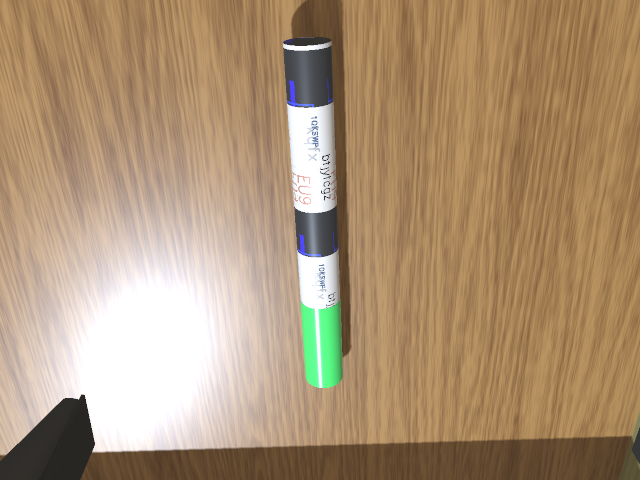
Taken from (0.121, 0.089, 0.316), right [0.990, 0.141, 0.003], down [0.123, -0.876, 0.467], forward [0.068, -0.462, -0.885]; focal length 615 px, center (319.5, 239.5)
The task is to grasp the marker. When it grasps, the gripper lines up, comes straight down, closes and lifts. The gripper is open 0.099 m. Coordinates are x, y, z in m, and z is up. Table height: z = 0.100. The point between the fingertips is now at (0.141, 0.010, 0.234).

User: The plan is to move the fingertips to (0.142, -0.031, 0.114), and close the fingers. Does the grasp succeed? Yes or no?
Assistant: No

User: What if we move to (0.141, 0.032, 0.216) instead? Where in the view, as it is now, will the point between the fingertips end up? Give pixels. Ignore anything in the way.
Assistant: (380, 268)

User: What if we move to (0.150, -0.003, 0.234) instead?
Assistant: (399, 475)

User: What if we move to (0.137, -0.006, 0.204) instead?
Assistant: (328, 378)

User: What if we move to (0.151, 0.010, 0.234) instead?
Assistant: (419, 428)

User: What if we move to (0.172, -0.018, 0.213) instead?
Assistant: (470, 457)

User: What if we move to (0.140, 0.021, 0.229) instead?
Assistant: (369, 356)
